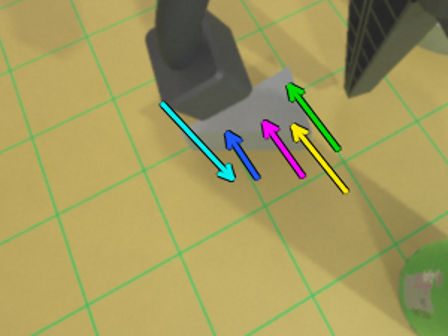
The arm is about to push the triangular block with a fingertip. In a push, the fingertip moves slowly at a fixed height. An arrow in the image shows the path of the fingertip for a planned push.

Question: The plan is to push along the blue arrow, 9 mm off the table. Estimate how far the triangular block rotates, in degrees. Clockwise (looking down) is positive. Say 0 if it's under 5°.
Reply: 33

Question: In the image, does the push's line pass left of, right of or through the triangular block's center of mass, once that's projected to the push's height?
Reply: Left of it

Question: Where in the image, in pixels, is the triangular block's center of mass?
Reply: (262, 119)

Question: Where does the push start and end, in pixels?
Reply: From (257, 177) to (227, 133)
